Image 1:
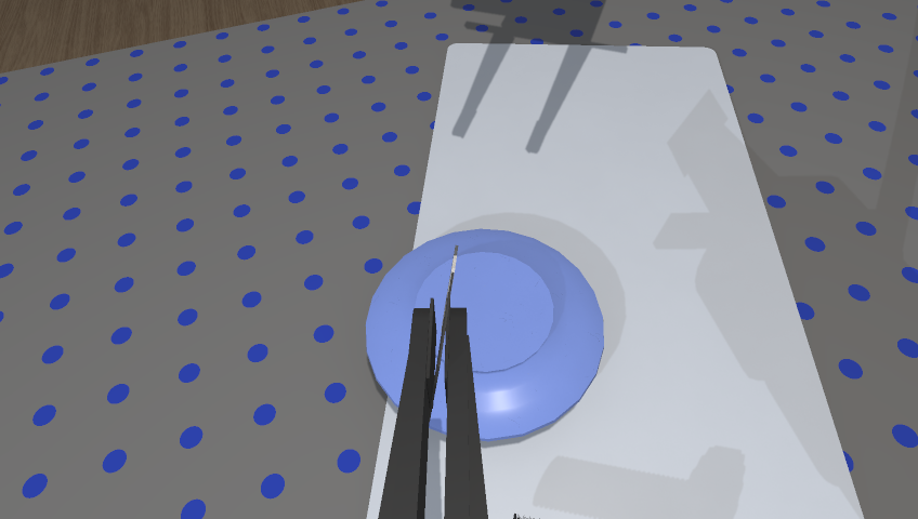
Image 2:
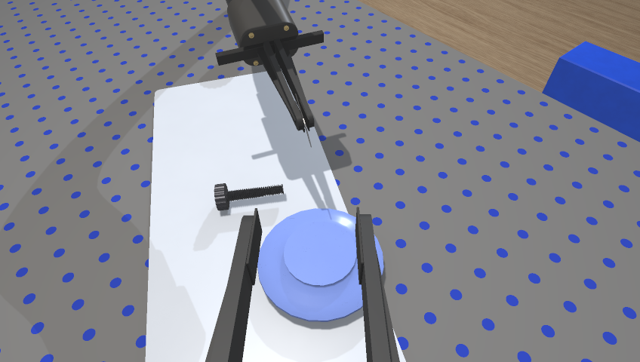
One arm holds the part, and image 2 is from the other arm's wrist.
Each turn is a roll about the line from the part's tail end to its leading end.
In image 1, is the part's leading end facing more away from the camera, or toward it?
away

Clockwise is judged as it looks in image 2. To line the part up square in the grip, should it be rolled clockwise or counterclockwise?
clockwise

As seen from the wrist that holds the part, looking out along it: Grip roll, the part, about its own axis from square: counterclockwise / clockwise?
clockwise

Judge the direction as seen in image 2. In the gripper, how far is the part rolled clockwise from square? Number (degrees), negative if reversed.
-9

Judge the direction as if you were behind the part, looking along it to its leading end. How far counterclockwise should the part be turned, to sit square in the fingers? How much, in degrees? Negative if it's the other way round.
9
